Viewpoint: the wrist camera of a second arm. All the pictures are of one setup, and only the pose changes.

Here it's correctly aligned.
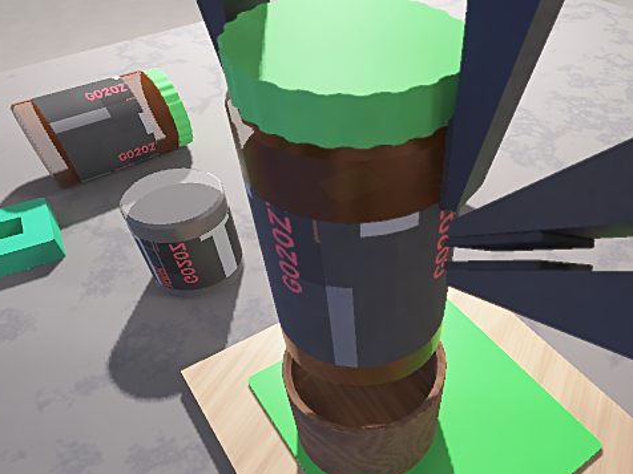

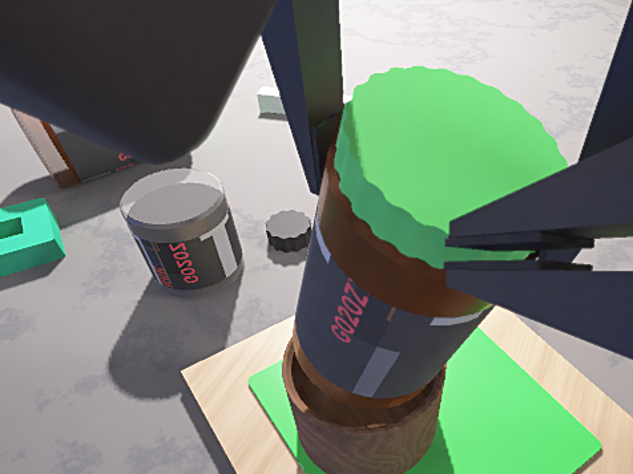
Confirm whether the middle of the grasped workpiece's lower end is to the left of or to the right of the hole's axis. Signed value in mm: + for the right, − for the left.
+1.7
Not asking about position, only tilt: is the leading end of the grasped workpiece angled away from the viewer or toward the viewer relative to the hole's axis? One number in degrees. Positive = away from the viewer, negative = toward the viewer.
+11
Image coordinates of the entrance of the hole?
(365, 359)
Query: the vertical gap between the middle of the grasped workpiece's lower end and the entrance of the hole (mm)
12.1 mm

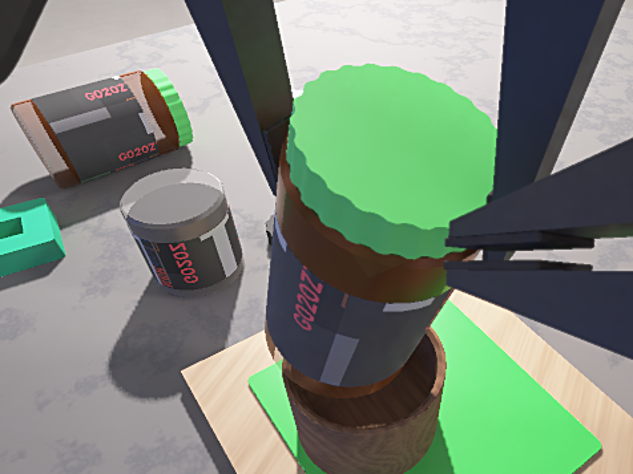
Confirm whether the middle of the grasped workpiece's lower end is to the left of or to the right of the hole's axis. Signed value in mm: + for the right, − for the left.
-10.4
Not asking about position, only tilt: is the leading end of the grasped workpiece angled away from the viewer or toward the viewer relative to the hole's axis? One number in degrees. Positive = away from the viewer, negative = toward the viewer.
+11
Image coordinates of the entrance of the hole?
(365, 359)
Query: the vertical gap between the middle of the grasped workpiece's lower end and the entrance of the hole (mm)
9.1 mm

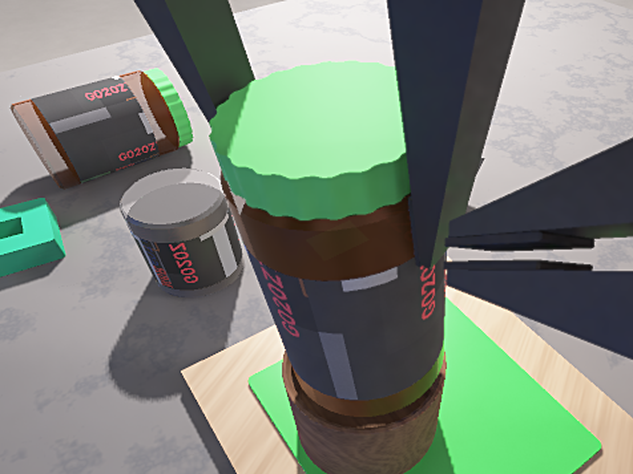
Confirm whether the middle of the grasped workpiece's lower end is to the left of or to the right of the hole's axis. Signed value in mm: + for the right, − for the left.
+2.0
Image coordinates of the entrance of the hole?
(365, 359)
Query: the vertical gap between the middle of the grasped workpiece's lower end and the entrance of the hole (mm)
8.9 mm

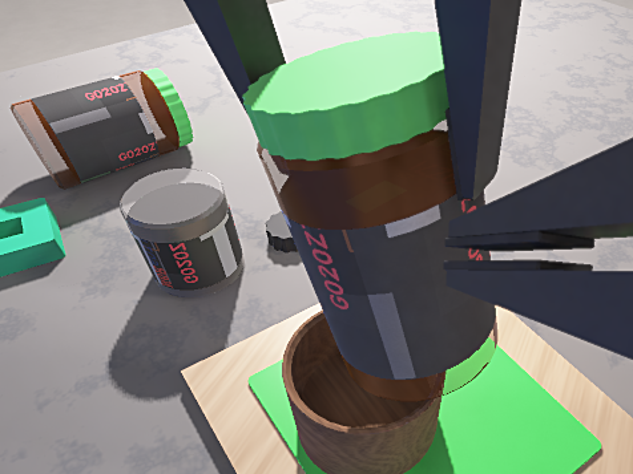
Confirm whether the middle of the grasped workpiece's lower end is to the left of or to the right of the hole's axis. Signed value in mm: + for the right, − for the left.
+24.1
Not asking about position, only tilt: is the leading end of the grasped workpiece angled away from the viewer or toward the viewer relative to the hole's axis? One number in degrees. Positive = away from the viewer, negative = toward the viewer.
-8
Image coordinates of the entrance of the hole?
(365, 359)
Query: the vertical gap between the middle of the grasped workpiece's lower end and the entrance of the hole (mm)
17.9 mm

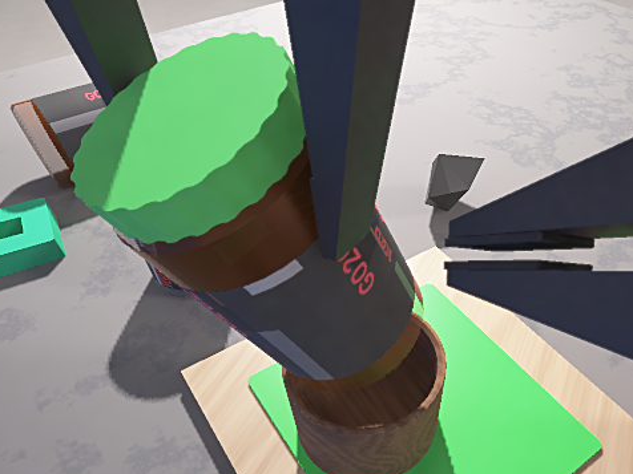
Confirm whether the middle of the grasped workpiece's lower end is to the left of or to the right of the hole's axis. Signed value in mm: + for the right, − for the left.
-4.6
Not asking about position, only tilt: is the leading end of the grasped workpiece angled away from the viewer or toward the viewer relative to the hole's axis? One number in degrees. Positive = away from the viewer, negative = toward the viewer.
+8
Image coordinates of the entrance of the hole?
(365, 359)
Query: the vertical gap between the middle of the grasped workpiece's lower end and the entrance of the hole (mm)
19.7 mm

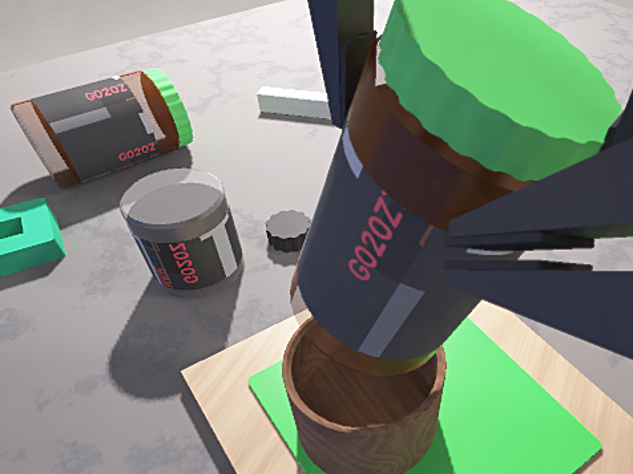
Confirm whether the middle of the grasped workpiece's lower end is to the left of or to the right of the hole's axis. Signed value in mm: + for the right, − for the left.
+2.8
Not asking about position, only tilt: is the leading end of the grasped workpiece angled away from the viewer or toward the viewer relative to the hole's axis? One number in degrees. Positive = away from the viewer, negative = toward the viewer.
+7
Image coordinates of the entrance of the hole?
(365, 359)
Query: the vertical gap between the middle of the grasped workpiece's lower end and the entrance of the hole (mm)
32.7 mm

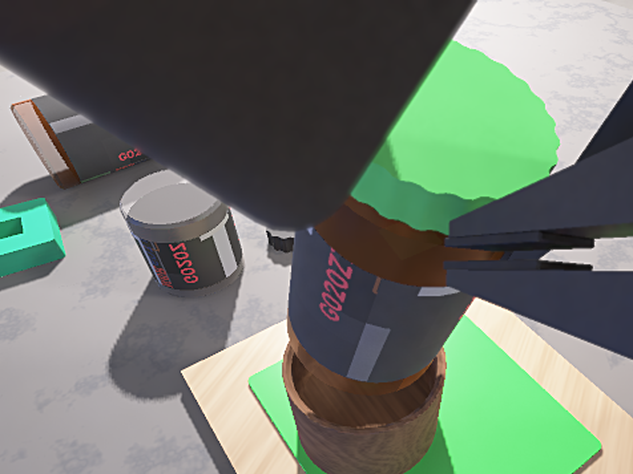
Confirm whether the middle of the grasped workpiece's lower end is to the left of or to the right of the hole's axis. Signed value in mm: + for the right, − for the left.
+0.4
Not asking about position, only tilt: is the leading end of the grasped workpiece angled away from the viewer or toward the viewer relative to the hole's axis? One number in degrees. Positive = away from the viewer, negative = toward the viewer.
+10
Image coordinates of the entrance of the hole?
(365, 359)
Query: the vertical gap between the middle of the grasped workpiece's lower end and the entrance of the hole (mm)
19.4 mm
